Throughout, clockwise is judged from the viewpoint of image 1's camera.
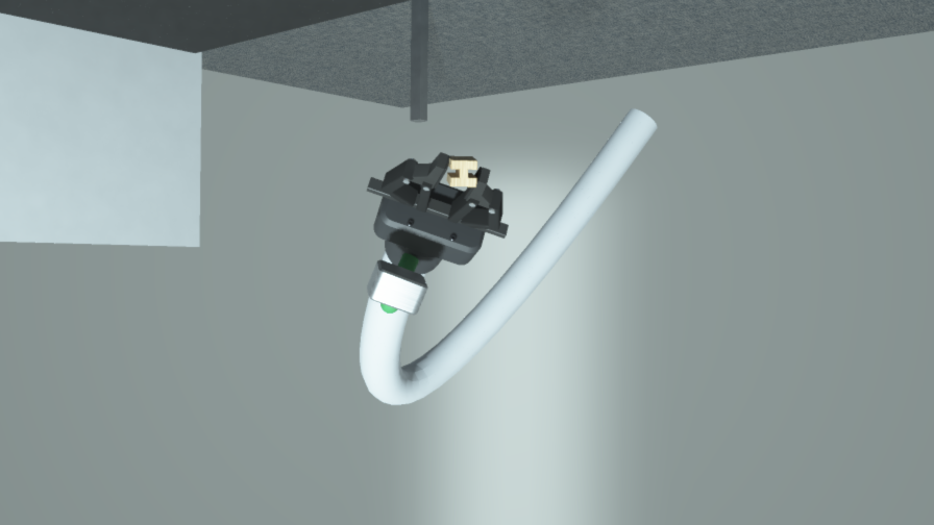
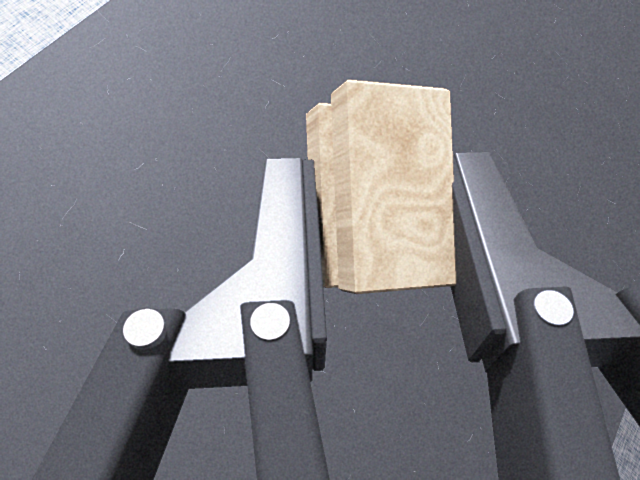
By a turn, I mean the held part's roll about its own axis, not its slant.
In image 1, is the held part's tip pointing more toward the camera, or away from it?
toward
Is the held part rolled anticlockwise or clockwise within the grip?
anticlockwise
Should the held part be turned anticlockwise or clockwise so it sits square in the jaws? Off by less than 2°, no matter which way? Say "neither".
clockwise
